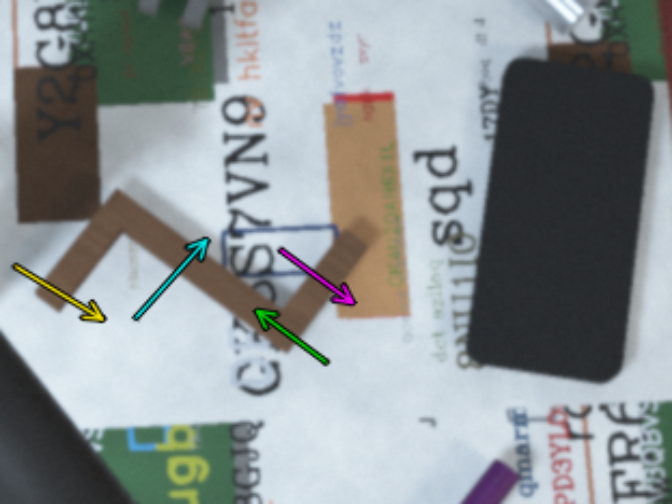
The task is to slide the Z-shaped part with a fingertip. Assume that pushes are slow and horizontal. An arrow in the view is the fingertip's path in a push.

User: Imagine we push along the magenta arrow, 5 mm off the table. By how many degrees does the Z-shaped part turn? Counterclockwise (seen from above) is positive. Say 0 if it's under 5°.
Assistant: -11
